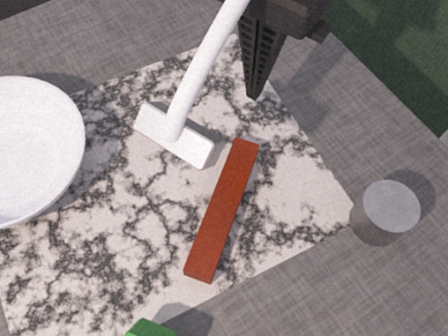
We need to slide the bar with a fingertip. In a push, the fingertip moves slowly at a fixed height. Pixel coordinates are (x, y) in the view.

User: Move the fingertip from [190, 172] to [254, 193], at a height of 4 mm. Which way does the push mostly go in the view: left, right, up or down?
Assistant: right

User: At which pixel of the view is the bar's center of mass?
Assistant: [223, 206]

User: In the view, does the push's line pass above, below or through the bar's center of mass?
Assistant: Above it

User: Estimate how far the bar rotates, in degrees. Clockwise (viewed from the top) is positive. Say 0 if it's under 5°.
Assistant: 33
